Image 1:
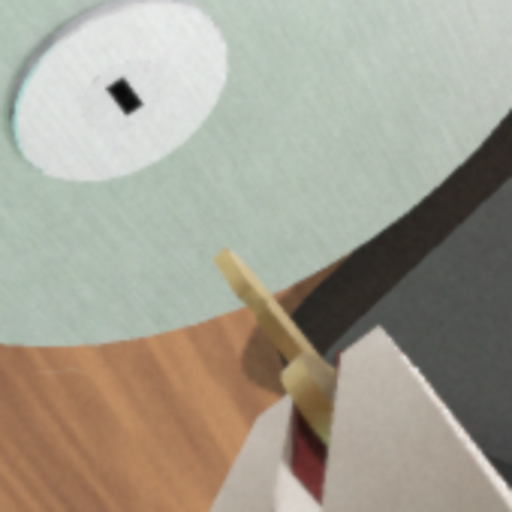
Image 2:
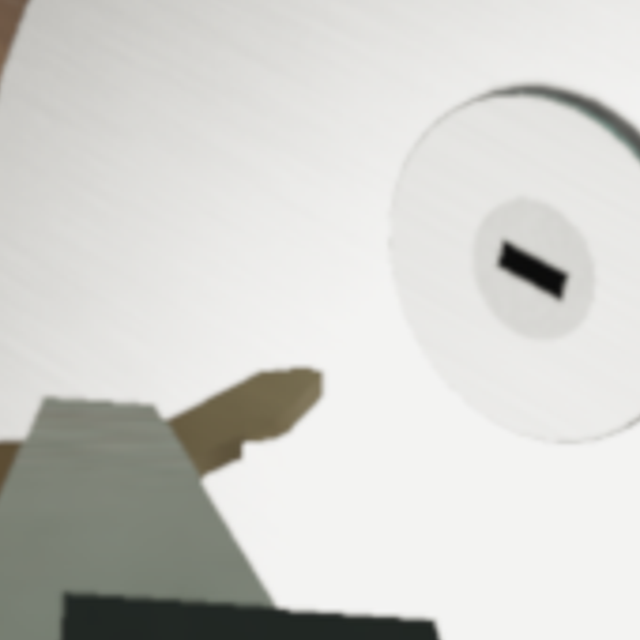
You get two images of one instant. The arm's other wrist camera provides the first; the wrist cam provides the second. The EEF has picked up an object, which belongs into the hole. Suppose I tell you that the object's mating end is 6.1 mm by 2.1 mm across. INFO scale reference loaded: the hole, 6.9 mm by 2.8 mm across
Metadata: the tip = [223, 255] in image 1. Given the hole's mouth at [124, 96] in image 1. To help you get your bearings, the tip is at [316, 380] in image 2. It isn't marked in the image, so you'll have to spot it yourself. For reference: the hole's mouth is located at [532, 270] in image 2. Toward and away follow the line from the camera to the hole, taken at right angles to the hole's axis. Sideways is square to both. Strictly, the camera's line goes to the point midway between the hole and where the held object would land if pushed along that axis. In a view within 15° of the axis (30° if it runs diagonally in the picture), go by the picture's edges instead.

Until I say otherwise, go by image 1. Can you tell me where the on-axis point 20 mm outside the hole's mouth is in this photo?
[189, 199]
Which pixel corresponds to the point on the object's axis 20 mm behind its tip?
[312, 370]
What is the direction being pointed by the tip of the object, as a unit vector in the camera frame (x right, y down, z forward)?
[-0.54, -0.59, 0.60]
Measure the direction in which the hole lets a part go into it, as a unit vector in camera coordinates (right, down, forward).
[-0.47, -0.64, 0.61]
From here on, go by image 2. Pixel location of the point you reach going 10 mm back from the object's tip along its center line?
[228, 427]
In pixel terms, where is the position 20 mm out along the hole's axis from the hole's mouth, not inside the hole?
[388, 333]
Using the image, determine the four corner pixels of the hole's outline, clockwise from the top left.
[503, 237], [571, 273], [562, 303], [495, 266]
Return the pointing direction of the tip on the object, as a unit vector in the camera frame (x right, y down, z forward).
[0.68, -0.27, 0.68]
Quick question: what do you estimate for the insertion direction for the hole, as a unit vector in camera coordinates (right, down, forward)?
[0.67, -0.19, 0.72]
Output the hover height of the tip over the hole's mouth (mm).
31.1 mm
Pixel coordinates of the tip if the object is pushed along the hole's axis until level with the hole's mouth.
[549, 277]
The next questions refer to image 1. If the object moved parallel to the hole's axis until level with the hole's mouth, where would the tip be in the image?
[118, 90]
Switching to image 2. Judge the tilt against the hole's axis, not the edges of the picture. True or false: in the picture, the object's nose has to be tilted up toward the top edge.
False
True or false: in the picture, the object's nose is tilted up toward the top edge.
True
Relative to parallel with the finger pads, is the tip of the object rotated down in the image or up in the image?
Up
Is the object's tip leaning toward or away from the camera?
It's leaning toward the camera.
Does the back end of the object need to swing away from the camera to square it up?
No
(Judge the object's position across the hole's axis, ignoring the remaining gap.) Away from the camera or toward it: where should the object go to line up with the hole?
Away from it
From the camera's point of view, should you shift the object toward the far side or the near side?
The far side
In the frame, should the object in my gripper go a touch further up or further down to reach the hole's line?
up
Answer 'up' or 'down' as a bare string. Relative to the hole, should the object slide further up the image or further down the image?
up
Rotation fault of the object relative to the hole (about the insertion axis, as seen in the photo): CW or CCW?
CCW
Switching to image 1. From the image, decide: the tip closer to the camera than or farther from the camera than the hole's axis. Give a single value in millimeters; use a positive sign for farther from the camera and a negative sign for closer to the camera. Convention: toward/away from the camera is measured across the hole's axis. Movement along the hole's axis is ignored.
-1.7
